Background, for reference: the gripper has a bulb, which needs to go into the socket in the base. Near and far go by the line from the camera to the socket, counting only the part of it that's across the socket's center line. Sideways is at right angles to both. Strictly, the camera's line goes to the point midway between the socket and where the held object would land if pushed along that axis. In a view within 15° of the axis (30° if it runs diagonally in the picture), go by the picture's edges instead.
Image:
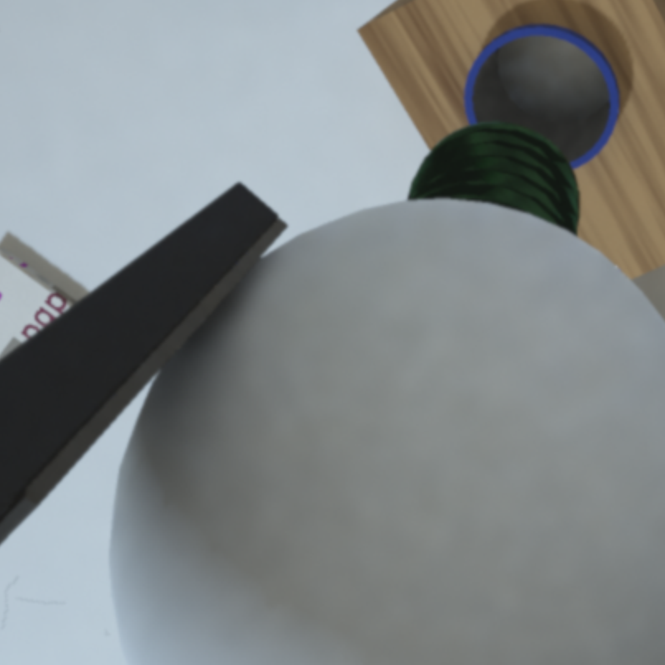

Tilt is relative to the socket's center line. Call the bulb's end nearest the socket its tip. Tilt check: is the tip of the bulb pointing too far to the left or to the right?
left
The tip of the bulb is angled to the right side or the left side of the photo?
It is angled to the left side.
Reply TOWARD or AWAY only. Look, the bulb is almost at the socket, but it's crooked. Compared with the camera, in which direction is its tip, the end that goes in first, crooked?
TOWARD
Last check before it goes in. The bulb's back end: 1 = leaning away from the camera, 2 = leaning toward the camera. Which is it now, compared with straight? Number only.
1
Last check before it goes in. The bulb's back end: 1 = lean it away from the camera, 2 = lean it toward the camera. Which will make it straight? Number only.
2
